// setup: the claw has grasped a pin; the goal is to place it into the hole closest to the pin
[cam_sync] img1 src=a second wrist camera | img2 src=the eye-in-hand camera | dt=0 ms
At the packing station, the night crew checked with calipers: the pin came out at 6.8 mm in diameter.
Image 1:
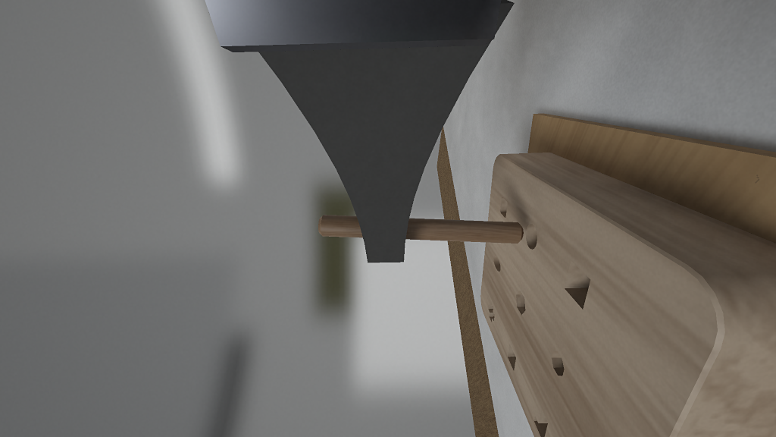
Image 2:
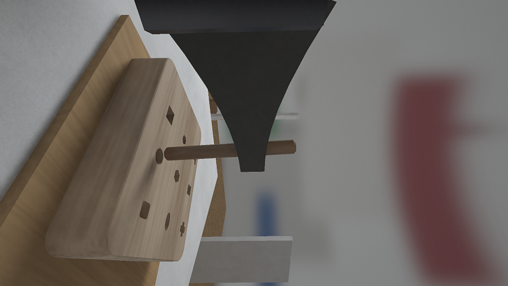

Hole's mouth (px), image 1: (531, 236)
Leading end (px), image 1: (520, 233)
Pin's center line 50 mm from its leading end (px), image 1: (363, 227)
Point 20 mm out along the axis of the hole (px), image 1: (468, 238)
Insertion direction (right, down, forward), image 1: [1.00, -0.03, -0.02]
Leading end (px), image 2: (166, 154)
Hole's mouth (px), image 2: (159, 156)
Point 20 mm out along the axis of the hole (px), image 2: (199, 155)
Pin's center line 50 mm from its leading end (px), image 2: (266, 148)
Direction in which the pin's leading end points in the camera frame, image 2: [-1.00, 0.06, 0.07]
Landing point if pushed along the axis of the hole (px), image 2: (158, 154)
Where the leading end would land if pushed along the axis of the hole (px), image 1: (532, 232)

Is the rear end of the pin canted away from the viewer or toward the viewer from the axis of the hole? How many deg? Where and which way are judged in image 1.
Toward, 2.4 deg

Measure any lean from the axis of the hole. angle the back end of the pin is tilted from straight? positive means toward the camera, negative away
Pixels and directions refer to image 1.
+2.4°

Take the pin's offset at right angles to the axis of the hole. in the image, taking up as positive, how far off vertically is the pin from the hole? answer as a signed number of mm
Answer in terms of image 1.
+1 mm

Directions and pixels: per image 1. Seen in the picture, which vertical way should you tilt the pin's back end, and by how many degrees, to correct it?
Down, 3.7°

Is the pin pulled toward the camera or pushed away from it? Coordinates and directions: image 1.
pulled

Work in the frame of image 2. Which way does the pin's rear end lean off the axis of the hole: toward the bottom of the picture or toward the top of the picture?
Up

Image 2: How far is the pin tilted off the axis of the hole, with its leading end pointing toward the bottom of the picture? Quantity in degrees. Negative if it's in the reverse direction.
2.5
